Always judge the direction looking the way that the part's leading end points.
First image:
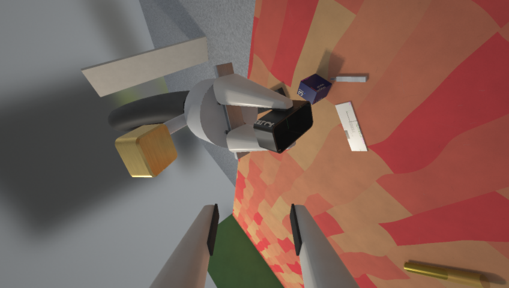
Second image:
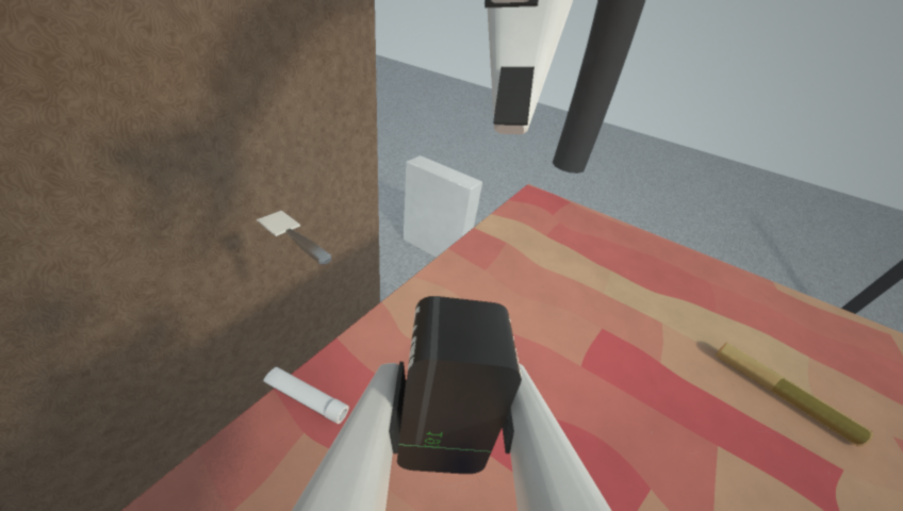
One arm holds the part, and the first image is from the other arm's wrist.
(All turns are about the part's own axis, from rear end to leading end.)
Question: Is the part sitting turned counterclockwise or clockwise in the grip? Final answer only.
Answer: Clockwise
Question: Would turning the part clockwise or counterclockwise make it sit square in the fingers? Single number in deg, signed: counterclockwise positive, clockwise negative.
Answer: 8.5
